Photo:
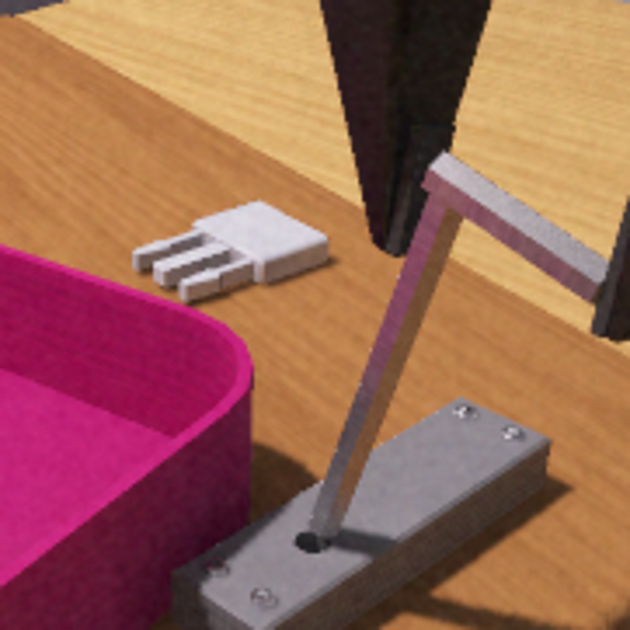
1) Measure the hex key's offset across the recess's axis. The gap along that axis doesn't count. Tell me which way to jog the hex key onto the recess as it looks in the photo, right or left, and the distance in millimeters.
Left, 1.7 millimeters

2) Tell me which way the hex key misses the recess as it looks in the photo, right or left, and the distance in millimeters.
Right, 1.7 millimeters

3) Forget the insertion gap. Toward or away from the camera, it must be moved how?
Toward the camera

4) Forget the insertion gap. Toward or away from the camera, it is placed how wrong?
Too far away from the camera

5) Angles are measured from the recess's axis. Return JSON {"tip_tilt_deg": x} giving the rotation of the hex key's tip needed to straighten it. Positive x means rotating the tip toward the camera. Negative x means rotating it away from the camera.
{"tip_tilt_deg": 10}

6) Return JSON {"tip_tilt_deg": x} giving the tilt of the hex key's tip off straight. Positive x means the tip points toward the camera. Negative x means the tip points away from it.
{"tip_tilt_deg": -10}

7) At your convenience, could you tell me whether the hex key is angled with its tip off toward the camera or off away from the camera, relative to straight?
Away

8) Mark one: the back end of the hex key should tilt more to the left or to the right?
left
